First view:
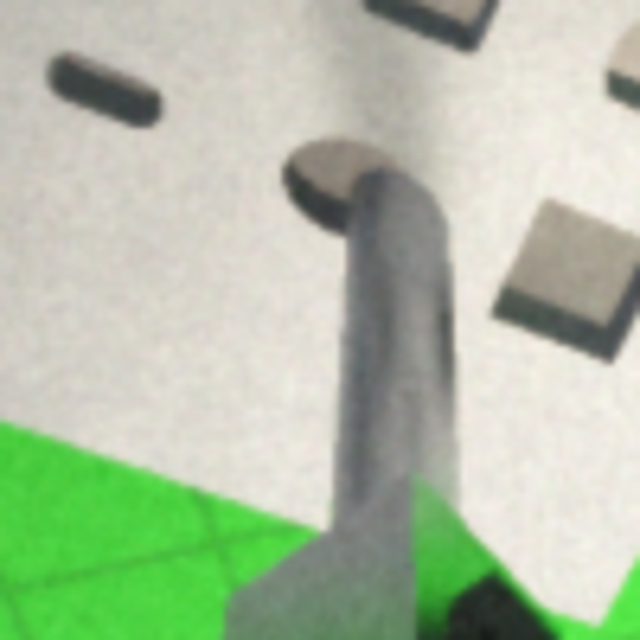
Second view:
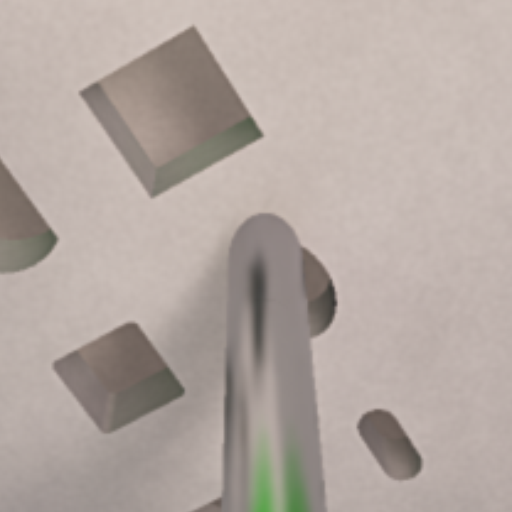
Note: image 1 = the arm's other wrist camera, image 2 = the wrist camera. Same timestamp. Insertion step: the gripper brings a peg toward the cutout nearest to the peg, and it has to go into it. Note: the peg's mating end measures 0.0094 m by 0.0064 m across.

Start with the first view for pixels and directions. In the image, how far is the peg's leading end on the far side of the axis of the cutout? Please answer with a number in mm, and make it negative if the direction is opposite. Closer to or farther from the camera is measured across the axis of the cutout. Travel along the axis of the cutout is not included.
1.4

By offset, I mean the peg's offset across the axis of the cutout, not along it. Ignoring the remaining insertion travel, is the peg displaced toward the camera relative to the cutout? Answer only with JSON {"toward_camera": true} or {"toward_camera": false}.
{"toward_camera": false}

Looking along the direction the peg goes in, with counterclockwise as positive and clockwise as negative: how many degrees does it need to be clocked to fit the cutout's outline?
29°

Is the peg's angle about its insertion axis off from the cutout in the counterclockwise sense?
No.

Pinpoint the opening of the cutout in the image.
[351, 190]

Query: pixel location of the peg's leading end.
[400, 217]

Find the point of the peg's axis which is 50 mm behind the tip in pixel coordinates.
[397, 593]

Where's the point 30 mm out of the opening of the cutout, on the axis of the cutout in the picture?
[341, 385]

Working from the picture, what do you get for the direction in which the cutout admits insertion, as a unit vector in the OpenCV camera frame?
[-0.09, -0.61, 0.79]

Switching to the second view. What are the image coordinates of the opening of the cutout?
[287, 289]

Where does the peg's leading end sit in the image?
[265, 260]

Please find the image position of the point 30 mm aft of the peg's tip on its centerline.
[272, 464]

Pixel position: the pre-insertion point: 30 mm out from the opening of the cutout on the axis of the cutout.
[301, 497]

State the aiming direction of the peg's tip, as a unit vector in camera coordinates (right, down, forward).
[-0.02, -0.41, 0.91]

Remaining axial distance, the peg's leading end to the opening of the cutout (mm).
1.1 mm

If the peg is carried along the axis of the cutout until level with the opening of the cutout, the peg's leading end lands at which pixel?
[265, 254]

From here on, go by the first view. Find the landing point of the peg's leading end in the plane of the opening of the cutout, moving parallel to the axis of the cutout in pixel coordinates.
[400, 211]
